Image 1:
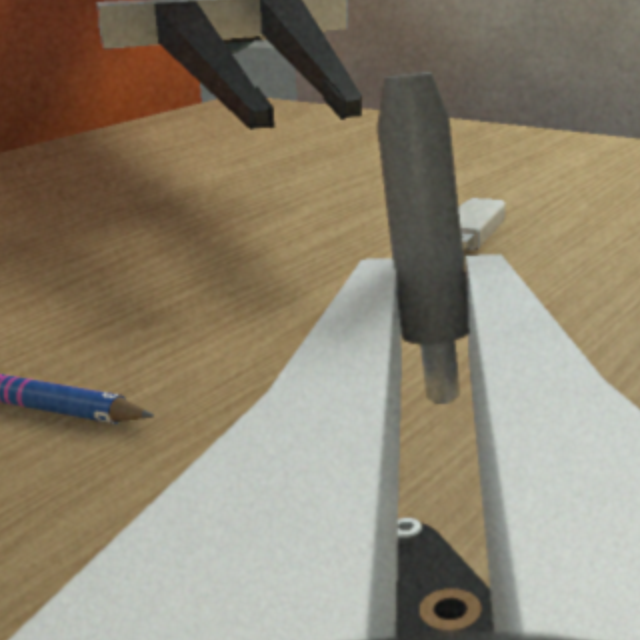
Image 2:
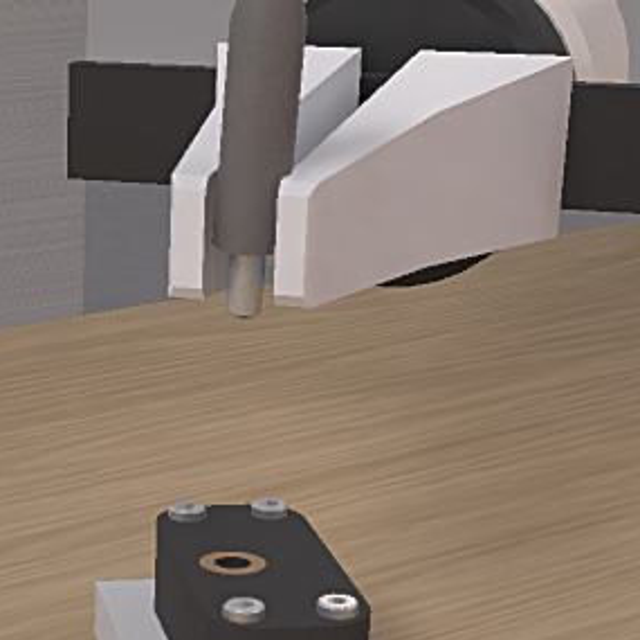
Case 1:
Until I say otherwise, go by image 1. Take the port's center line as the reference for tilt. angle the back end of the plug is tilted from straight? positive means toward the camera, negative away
-6°
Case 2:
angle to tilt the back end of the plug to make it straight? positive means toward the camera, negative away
+6°
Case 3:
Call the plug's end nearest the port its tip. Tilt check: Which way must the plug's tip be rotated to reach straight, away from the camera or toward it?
The tip must be rotated 6° away from the camera.
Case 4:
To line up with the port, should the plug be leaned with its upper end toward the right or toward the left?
Its upper end should be leaned toward the right.
